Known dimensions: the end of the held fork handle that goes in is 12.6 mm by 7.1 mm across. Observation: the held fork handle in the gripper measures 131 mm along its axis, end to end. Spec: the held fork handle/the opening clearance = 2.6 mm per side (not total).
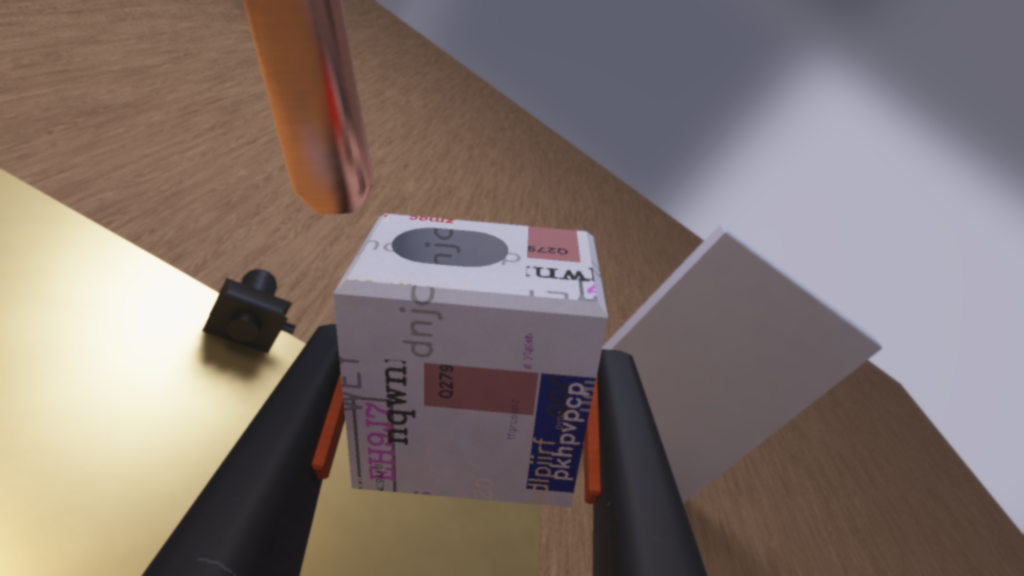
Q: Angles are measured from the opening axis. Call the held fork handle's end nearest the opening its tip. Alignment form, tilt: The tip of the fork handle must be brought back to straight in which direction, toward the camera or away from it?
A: The tip must be brought back 2° away from the camera.
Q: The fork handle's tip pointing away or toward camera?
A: toward
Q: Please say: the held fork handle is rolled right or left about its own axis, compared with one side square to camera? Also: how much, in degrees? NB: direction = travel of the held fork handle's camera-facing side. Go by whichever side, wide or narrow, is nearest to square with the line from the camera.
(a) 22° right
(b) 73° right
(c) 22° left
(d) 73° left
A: c
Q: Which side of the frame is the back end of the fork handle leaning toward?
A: Left
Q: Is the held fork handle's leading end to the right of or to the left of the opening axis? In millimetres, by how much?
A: left, 16.8 mm
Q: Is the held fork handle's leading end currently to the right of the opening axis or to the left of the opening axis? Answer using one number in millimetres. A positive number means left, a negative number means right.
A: 16.8
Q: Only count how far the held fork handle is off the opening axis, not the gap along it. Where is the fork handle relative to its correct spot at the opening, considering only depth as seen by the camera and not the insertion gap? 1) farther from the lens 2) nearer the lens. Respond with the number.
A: 1
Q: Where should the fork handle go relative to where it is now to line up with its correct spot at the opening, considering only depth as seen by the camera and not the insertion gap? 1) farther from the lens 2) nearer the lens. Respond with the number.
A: 2
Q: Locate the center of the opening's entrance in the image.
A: (450, 246)
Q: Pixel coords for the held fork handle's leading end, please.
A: (339, 208)
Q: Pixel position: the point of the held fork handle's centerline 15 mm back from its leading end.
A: (317, 112)
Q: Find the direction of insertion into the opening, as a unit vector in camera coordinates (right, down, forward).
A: [-0.08, 0.86, 0.51]
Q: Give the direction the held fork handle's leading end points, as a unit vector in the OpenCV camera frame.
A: [0.06, 0.86, 0.50]
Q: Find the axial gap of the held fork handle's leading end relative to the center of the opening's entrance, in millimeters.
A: 2.5 mm
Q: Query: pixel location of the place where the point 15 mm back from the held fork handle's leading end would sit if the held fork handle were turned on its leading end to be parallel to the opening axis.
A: (331, 112)
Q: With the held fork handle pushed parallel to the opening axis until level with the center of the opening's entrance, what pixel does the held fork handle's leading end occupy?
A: (340, 223)
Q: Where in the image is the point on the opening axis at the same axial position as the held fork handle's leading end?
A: (450, 231)
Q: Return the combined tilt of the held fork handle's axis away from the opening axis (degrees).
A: 8°
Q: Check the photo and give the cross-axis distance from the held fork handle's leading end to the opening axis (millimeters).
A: 18.9 mm
